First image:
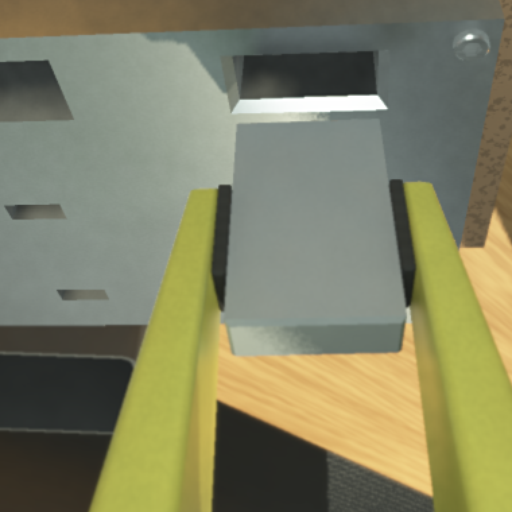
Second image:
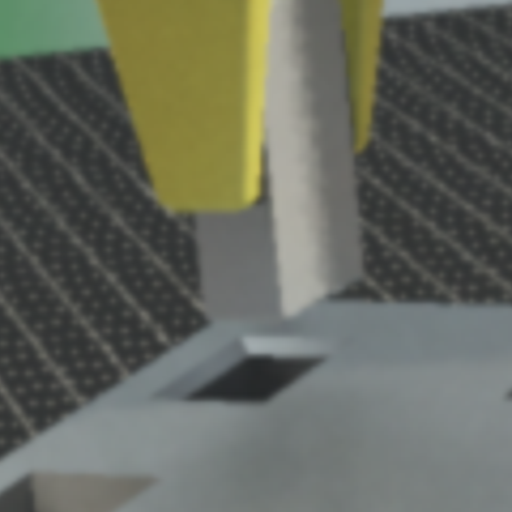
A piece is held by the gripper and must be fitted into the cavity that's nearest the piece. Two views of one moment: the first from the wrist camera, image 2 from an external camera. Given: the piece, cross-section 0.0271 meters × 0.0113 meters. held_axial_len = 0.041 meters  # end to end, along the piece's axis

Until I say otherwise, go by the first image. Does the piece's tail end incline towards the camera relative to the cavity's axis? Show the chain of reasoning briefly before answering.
If it were straight, the piece would be seen about 51° from end-on
It's seen about 49° from end-on
Its tail end leans 51 - 49 = 2° towards the camera, so its tip points away from the camera
Answer: Yes

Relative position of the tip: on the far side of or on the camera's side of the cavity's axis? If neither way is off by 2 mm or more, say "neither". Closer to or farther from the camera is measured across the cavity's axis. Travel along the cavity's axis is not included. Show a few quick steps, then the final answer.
The first image: tip at (308, 137), cavity at (306, 83)
The second image: tip at (286, 301), cavity at (252, 368)
Let g be the gap along the axis, d the offset away from the first image's camera, and s the offset to the right in the first image
s ≈ 0.4 mm
In the first image it looks 10.7 mm out along the axis: 0.72 g + 0.69 d = 10.7
In the second image it looks 8.5 mm out along the axis: 0.97 g - 0.11 d + 0.22 s = 8.5
Solving: g = 9.3 mm, d = 5.8 mm
Answer: Far side

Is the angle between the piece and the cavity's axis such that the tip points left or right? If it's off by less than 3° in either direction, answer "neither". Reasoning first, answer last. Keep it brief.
Tip at (308, 137)
30 mm back along its center line: (313, 275)
If it were straight, that would be at (308, 278)
The difference has a component of 5.0 px right
At about 6.06 px/mm, that's 5.0 / 6.06 = 0.8 mm
Its tail end leans asin(0.8 / 30) = 2° that way, so its tip points left
Answer: neither

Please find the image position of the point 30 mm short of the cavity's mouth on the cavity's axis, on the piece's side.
(306, 211)

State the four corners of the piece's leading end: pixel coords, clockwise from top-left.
(241, 123), (374, 118), (372, 151), (245, 155)

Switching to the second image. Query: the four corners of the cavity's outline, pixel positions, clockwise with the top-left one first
(165, 395), (248, 340), (335, 343), (255, 398)

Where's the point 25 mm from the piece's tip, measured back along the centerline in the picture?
(268, 113)

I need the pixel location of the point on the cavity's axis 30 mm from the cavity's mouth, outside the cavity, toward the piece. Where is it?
(234, 147)

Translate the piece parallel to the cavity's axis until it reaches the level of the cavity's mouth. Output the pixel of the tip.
(291, 370)

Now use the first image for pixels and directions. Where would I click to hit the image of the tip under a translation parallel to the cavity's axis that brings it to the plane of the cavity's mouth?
(308, 102)

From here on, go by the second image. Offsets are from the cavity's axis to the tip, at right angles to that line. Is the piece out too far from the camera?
No
